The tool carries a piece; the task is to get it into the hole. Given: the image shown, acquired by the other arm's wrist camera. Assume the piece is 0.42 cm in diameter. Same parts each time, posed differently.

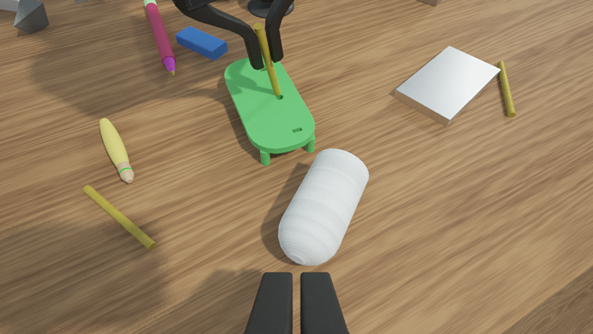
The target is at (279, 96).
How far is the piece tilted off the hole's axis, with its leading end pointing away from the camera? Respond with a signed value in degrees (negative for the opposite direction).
14.3
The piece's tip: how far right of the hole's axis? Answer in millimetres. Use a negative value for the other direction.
-1.2
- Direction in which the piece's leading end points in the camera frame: [0.12, 0.39, 0.91]
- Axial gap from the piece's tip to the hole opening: 0.7 mm

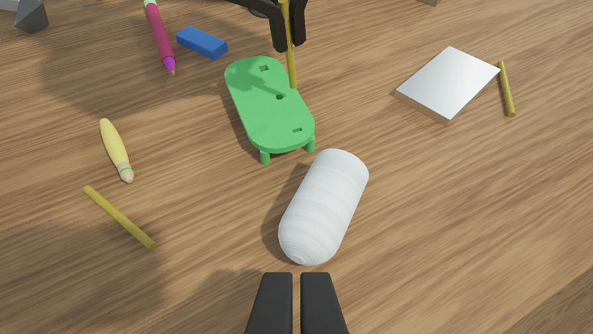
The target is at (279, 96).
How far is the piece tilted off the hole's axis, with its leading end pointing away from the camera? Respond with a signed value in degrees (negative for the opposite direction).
6.8
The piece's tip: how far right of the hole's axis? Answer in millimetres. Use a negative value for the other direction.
8.2
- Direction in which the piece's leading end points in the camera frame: [0.08, 0.51, 0.85]
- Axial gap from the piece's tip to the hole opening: 11.9 mm

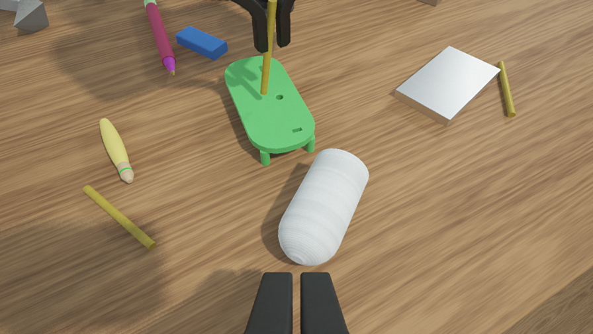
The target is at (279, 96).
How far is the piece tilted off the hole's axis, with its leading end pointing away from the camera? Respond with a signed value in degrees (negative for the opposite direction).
-2.8
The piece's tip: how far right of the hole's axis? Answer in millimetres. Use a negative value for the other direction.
-8.9
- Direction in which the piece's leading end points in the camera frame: [-0.14, 0.65, 0.74]
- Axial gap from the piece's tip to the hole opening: 6.6 mm

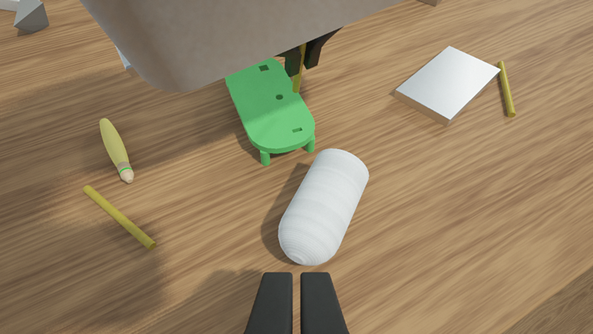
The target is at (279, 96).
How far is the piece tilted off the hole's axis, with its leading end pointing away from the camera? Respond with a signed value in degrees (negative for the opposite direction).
26.1
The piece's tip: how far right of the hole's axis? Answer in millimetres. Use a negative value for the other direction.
9.6
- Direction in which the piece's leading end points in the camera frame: [-0.06, 0.21, 0.98]
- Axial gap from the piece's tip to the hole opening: 8.9 mm

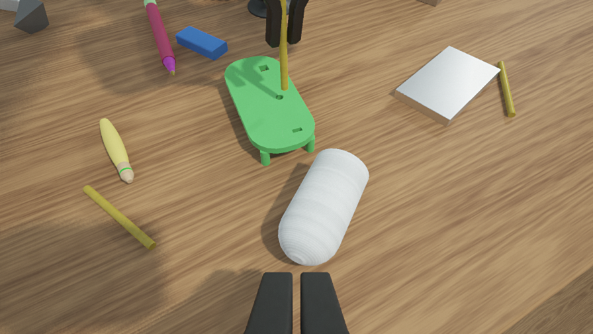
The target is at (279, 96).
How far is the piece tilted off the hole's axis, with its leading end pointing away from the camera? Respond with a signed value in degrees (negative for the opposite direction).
-1.1
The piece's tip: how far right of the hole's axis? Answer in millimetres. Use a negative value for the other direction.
3.2
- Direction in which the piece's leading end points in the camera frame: [0.00, 0.63, 0.78]
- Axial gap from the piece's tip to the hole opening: 10.1 mm

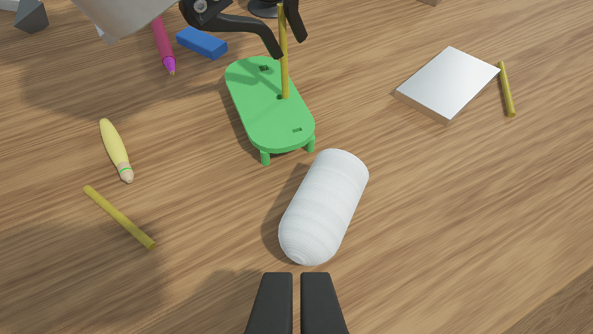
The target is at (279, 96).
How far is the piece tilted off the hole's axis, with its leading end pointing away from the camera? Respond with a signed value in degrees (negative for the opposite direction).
-7.3
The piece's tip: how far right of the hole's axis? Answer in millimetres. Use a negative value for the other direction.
3.7
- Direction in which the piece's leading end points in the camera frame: [0.02, 0.71, 0.70]
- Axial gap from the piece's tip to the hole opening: 0.4 mm

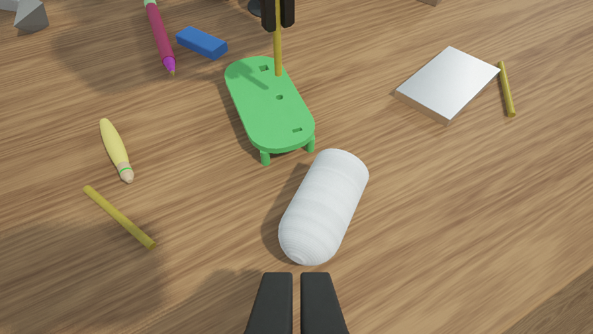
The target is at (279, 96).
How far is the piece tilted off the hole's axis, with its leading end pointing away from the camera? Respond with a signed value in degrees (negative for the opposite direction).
0.0
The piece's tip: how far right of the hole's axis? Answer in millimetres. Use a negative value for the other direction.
0.0
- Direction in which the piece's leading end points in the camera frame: [-0.01, 0.62, 0.79]
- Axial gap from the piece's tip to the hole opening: 16.2 mm

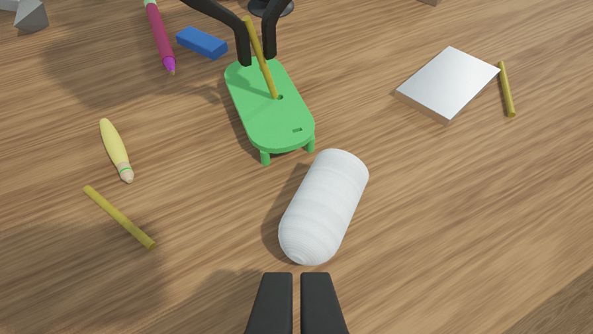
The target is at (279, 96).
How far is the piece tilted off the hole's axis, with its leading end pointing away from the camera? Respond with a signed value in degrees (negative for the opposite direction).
5.4
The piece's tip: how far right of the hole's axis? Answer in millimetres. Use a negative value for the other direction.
-2.6
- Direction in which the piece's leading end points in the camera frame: [0.20, 0.52, 0.83]
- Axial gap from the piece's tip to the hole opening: 1.8 mm
